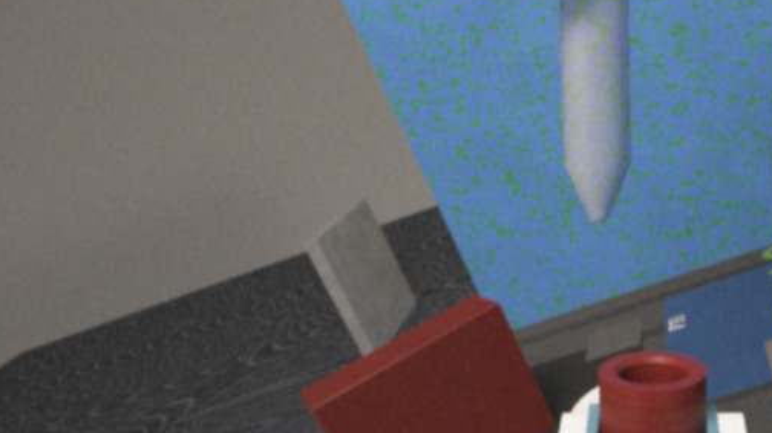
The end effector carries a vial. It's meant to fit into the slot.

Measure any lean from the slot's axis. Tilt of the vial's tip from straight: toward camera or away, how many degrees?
Toward, 4°
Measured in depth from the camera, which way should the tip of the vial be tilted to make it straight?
Away from the camera
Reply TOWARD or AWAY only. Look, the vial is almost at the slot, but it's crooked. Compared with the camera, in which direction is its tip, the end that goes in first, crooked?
TOWARD
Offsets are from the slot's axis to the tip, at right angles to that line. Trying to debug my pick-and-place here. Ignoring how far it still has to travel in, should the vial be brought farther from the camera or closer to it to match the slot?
Farther
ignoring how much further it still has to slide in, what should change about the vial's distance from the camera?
make it farther
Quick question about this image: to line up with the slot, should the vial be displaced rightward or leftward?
It should be displaced rightward.
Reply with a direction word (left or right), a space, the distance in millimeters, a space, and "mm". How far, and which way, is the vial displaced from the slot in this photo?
left 9 mm
